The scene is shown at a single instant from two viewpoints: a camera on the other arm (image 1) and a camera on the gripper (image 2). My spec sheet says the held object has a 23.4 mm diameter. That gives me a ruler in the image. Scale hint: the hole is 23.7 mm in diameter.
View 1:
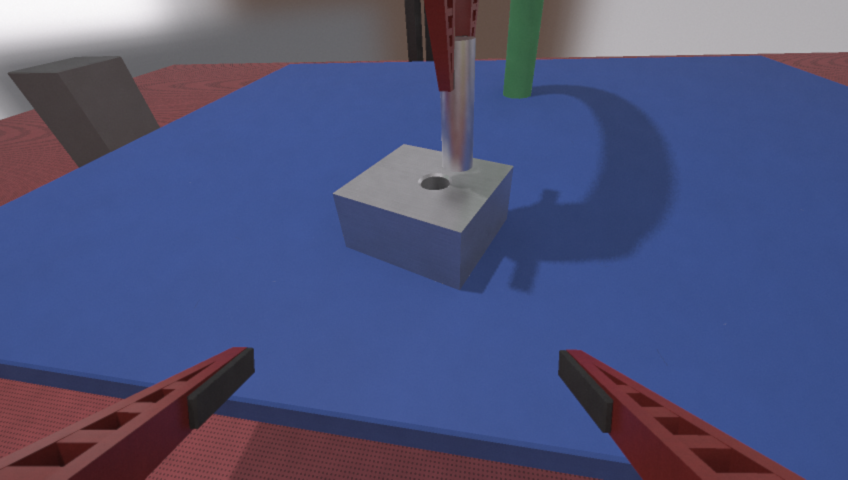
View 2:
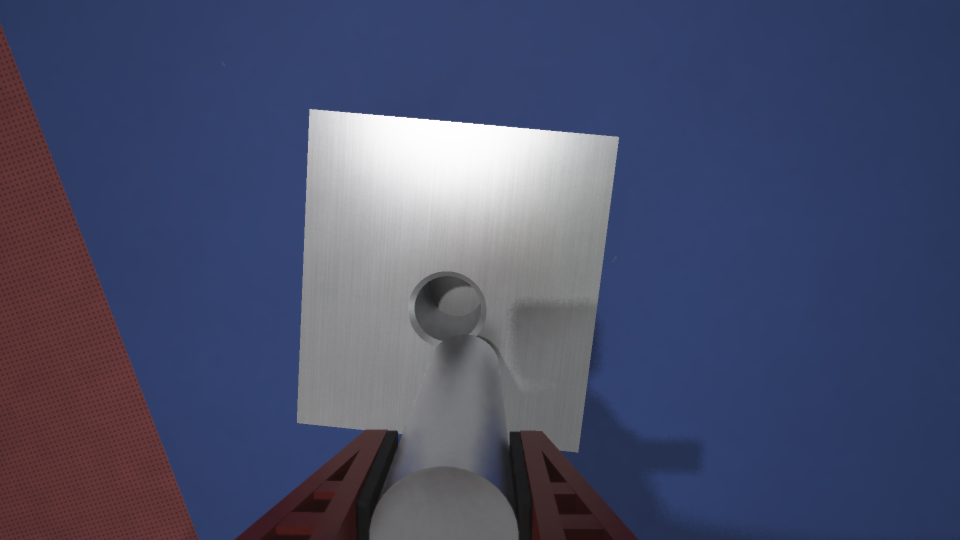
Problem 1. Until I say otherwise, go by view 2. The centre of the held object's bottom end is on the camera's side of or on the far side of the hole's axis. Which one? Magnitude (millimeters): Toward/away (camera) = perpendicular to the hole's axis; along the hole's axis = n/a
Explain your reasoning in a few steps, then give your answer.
View 2: tip at [464, 369], hole at [447, 310]
View 1: tip at [457, 165], hole at [435, 181]
Let g be the gap along the axis, d the offset away from view 2's camera, and s the offset to the right in view 2
s ≈ 11.3 mm
In view 2 it looks 15.2 mm out along the axis: 0.24 g + 0.96 d - 0.13 s = 15.2
In view 1 it looks 11.4 mm out along the axis: 0.87 g - 0.32 d + 0.37 s = 11.4
Solving: g = 13.4 mm, d = 14.0 mm
So: 14.0 mm to the far side
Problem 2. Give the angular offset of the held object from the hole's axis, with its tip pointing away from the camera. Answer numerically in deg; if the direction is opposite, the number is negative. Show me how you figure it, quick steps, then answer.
If it were straight, the held object would be seen about 20° from end-on
It's seen about 18° from end-on
Its back end leans 20 - 18 = 2° towards the camera, so its tip points away from the camera
So: +2
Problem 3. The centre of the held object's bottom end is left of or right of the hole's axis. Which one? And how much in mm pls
11.3 mm right
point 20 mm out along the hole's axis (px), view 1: [434, 158]
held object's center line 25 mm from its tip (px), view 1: [457, 133]
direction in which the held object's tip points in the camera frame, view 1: [0.07, 0.80, 0.59]
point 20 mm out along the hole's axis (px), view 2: [440, 324]
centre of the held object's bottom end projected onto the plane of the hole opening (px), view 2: [466, 356]
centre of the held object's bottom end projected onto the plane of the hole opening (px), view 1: [457, 180]
